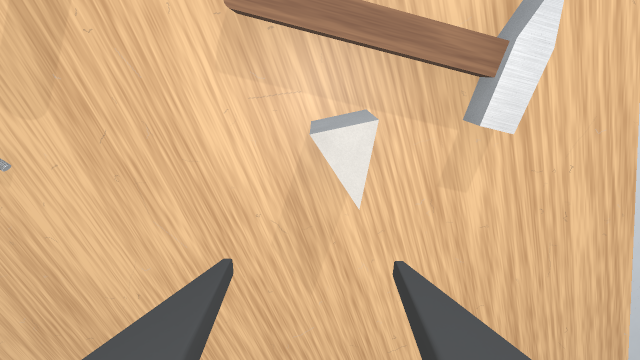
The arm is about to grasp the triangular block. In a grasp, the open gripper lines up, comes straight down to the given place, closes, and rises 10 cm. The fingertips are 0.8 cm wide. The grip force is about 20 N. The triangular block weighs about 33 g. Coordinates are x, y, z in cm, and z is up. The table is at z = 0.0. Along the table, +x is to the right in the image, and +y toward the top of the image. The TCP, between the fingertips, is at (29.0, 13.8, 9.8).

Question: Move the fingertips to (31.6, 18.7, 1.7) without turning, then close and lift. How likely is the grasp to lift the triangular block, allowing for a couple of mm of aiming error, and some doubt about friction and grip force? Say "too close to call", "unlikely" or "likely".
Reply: unlikely
